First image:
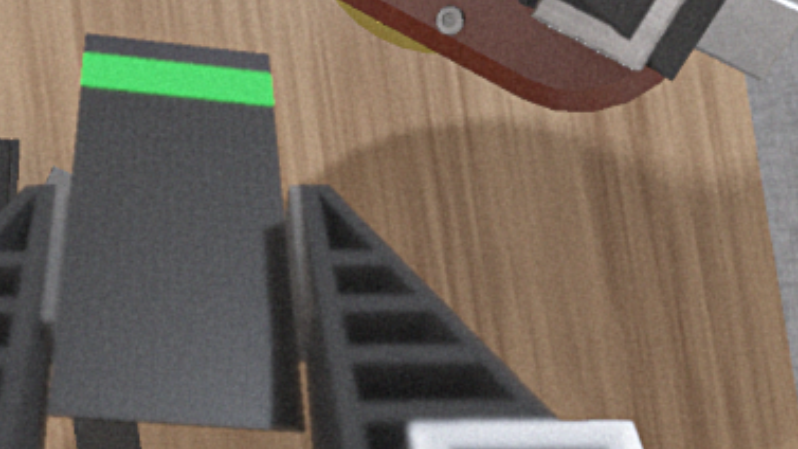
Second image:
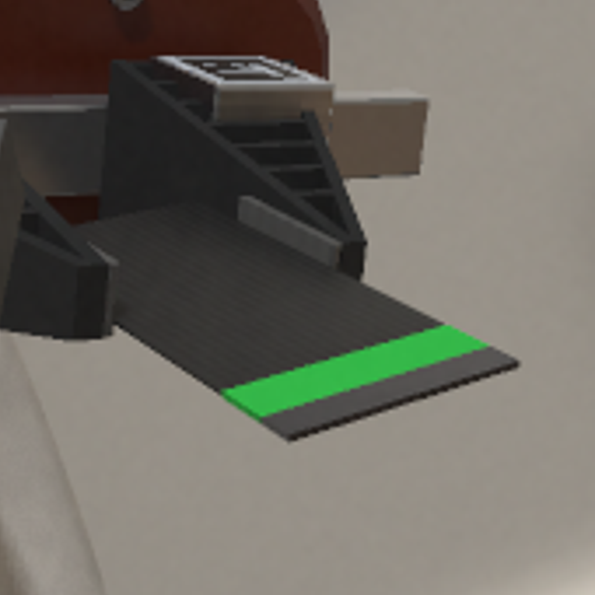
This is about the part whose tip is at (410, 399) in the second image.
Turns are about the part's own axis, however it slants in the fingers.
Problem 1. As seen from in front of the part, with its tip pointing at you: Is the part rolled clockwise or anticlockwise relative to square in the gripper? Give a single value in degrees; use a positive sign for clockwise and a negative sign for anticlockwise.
-8
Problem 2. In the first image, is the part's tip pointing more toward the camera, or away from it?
Away
